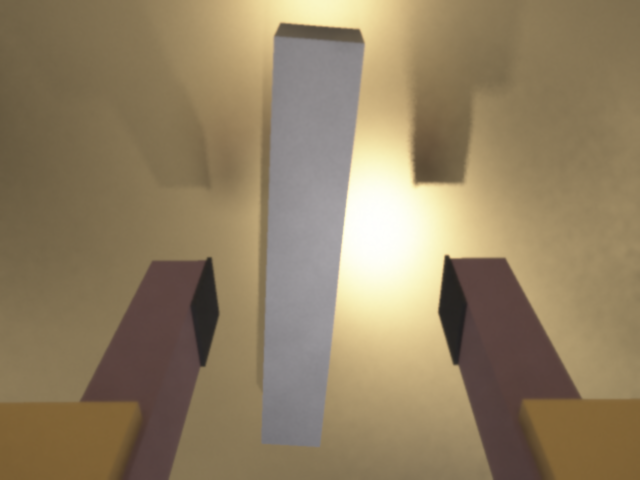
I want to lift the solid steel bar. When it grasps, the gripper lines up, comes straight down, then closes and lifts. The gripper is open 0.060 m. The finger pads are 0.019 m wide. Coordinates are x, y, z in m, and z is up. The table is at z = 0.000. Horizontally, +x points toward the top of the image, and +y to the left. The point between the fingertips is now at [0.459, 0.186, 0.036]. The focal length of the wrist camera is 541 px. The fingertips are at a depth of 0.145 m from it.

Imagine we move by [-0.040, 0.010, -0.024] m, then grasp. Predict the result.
It's held firmly, and lifts cleanly.

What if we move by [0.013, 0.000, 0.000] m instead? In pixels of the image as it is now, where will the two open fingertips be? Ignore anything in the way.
[211, 245] and [446, 243]

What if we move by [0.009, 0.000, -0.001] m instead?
[213, 255] and [443, 253]
